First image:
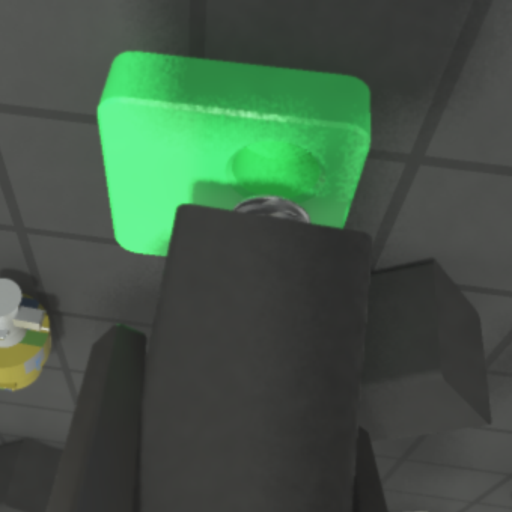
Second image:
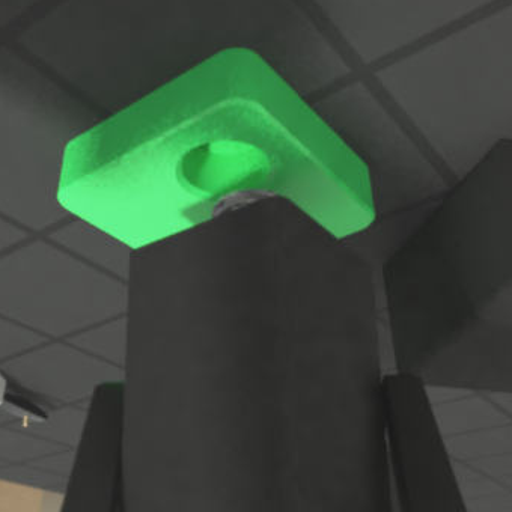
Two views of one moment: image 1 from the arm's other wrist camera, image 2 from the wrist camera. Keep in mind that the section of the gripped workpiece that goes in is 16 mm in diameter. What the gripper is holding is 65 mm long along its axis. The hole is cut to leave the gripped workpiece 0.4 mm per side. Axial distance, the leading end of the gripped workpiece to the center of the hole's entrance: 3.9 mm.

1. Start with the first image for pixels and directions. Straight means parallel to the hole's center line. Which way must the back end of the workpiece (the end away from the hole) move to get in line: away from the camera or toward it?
Toward it
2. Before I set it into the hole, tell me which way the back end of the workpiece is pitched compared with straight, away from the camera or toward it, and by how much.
Away from the camera by 2°
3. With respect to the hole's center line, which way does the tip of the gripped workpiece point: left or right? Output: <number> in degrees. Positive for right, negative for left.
2
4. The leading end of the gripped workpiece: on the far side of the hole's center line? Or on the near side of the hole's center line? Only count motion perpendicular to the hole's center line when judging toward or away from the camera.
far side
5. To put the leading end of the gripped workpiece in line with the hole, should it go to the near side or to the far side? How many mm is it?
near side, 8.0 mm
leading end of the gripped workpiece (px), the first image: (270, 216)
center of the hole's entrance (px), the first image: (275, 175)
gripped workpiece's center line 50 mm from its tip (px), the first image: (234, 477)
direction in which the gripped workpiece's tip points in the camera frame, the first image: [0.16, -0.82, 0.55]
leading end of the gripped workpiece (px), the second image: (252, 208)
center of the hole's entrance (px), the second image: (225, 173)
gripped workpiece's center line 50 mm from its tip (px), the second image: (258, 479)
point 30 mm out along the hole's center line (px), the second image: (225, 317)
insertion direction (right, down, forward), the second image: [0.00, -0.83, 0.55]
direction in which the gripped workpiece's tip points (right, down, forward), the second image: [0.00, -0.86, 0.51]
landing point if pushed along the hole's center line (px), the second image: (251, 192)
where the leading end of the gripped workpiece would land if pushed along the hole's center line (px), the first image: (272, 201)
